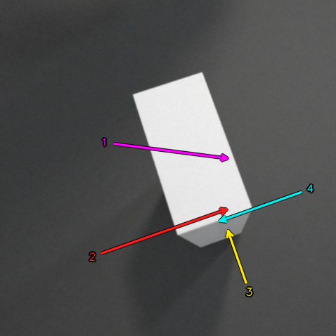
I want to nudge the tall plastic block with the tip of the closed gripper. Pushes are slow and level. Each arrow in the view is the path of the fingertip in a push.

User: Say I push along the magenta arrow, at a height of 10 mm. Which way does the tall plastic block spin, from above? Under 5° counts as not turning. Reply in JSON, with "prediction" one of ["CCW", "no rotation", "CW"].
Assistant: {"prediction": "CW"}
